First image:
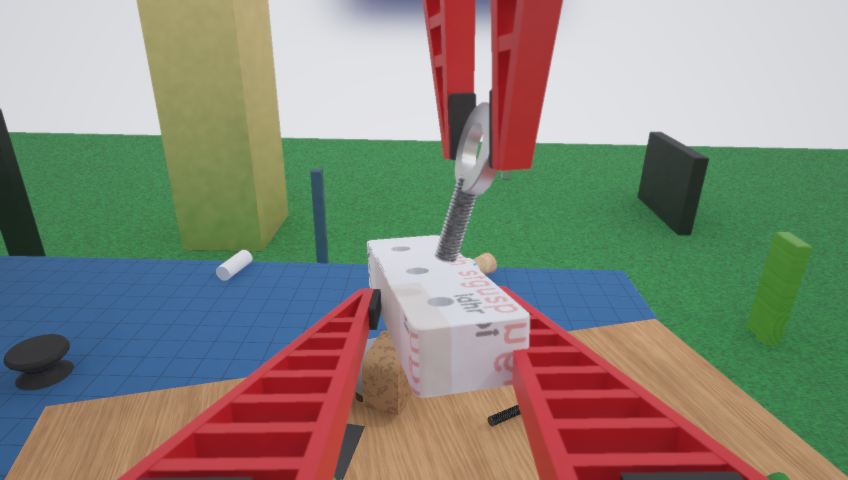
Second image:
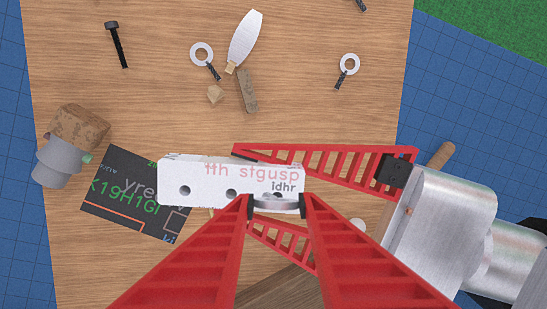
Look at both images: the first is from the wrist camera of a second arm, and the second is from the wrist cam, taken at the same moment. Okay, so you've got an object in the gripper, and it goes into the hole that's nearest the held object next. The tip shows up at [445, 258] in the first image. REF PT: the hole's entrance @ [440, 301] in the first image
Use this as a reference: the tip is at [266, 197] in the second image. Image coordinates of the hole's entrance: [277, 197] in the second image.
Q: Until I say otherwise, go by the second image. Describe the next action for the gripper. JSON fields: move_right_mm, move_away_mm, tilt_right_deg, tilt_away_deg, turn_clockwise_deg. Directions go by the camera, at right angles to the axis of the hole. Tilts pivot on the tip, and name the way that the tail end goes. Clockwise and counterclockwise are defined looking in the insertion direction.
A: {"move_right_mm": 6.0, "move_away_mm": 3.4, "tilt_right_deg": -10, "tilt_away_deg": 15, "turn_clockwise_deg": 0}
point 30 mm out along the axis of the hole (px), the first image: [438, 179]
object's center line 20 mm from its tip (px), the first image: [468, 184]
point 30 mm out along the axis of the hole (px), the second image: [277, 218]
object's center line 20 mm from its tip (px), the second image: [272, 201]
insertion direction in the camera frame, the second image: [0.00, -0.23, 0.97]
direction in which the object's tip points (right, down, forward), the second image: [-0.18, 0.02, 0.98]
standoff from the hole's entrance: 9 mm
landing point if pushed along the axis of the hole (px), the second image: [266, 191]
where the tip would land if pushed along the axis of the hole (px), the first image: [445, 292]
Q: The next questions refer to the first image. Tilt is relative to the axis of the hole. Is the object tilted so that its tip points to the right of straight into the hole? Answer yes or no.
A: no
